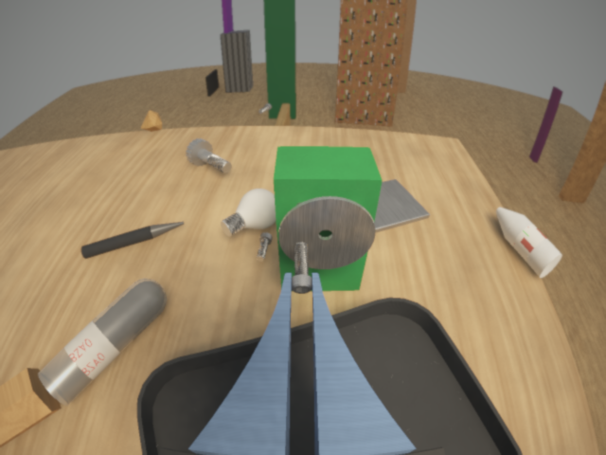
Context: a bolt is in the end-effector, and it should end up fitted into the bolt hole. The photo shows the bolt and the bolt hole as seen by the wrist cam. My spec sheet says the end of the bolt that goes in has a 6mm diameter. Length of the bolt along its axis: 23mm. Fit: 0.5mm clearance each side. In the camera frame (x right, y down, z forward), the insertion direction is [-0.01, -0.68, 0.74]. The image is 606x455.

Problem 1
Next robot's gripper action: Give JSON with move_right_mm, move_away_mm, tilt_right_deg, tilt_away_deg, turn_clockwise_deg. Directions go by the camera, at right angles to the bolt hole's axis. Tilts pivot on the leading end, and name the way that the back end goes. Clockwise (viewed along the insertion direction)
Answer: {"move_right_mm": 11.9, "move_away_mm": 1.0, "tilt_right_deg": 0, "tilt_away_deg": -10, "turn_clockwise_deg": 0}
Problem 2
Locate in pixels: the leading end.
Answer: (301, 245)
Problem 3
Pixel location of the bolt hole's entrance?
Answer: (325, 234)
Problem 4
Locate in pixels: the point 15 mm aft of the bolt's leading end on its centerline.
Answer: (301, 273)
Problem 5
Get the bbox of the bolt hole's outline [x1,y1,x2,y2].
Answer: [318, 229, 332, 239]
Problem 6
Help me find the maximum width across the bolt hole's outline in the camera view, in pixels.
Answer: 14
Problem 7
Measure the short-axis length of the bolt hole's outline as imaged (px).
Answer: 10
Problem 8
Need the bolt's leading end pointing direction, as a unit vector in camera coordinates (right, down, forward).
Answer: [-0.01, -0.79, 0.61]
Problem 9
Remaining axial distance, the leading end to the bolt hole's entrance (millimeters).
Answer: 7.6 mm
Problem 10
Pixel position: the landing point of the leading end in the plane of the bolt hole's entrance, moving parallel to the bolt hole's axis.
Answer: (301, 234)
